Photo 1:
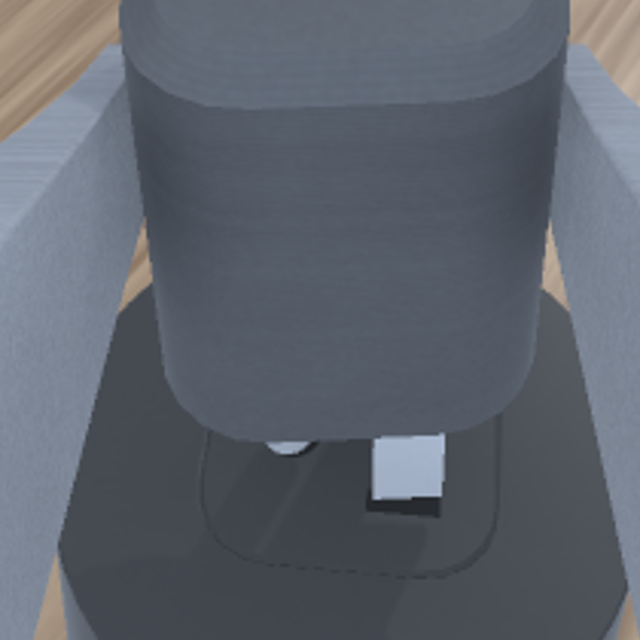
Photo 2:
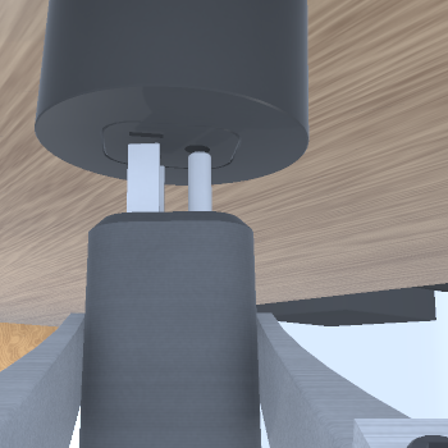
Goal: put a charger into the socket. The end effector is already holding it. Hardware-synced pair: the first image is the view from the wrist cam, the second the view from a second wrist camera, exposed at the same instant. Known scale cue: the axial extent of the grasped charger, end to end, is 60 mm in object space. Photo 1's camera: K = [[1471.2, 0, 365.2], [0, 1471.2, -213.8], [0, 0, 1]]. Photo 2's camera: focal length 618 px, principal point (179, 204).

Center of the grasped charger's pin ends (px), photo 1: (349, 430)
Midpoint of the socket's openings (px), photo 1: (353, 436)
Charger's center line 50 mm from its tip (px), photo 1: (345, 61)
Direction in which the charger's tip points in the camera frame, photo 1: [0.00, 0.82, 0.57]
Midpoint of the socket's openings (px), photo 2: (169, 147)
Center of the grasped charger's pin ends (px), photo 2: (171, 155)
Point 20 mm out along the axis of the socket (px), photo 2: (164, 239)
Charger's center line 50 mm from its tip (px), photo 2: (170, 404)
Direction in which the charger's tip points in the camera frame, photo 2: [0.00, -0.95, 0.30]
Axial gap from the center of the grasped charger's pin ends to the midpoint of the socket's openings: 1.9 mm
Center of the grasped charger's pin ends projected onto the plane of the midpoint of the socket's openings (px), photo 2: (172, 146)
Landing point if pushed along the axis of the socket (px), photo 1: (348, 442)

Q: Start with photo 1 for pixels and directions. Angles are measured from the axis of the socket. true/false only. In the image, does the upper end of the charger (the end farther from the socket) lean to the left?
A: true

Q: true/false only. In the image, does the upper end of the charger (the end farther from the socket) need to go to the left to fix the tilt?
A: false

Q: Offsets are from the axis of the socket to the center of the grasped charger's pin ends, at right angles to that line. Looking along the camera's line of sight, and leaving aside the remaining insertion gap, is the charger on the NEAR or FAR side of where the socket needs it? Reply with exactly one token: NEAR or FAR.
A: NEAR

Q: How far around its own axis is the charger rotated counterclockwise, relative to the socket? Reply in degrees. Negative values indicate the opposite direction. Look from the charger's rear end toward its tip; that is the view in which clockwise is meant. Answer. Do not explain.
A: +7

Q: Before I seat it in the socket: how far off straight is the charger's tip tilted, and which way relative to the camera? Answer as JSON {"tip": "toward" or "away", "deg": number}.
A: {"tip": "away", "deg": 2}

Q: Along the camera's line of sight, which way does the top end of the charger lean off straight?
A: Toward the camera

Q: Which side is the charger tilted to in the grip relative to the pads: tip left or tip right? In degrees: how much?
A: 0°

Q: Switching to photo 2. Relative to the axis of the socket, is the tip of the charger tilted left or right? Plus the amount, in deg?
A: Left, 3°

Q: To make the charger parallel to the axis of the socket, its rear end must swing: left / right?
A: Left
